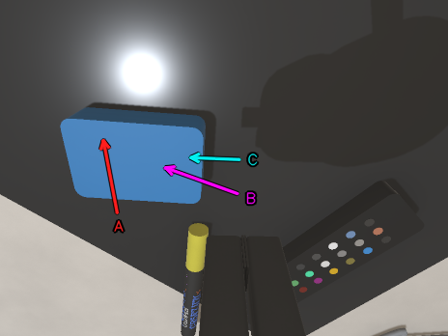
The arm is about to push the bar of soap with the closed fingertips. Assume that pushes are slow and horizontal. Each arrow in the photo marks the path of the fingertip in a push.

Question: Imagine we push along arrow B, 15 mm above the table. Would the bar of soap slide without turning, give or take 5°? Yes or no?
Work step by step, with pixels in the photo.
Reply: The push goes from (237, 193) to (165, 167).
In the photo, it goes mostly left.
The center of mass is at (140, 156).
The push's line passes through the center of mass.
Pushing left, through the center of mass, slides it with almost no turn.
Answer: Yes
